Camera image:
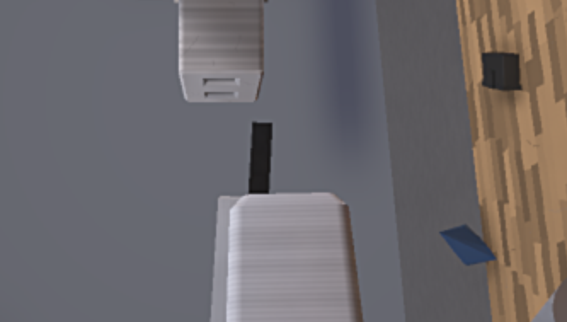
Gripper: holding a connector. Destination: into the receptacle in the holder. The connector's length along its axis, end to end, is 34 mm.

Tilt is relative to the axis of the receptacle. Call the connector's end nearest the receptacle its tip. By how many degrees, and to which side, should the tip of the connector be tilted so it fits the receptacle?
4° to the left

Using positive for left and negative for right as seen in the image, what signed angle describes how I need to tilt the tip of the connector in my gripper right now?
4°

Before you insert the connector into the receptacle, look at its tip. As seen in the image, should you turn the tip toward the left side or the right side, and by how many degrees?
The left side, 4 degrees

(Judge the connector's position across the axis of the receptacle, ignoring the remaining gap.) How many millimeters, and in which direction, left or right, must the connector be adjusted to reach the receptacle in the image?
5 mm, left

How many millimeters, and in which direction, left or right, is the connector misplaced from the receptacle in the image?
5 mm, right
